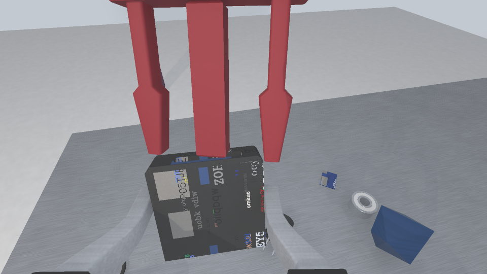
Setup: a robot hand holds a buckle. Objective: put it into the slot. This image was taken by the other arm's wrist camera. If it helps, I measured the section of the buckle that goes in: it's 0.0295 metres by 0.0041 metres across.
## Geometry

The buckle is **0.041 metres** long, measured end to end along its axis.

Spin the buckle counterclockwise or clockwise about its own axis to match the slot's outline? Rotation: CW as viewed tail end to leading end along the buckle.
counterclockwise
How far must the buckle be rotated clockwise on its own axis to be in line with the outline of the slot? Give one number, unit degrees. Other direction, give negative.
-15
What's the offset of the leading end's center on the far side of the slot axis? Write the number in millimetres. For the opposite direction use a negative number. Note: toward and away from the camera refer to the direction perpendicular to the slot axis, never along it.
-50.8
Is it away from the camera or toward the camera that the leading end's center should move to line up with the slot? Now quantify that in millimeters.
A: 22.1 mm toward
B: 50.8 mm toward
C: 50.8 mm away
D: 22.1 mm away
C
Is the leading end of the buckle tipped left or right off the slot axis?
left
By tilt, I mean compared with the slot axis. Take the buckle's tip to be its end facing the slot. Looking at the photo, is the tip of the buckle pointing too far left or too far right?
It's pointing too far left.
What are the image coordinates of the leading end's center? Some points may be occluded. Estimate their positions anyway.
(213, 154)
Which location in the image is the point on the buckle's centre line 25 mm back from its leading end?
(208, 15)
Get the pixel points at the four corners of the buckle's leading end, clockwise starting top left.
(147, 154), (157, 146), (279, 153), (279, 162)
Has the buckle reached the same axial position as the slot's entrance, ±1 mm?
no
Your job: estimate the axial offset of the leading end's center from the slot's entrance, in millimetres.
22.4 mm
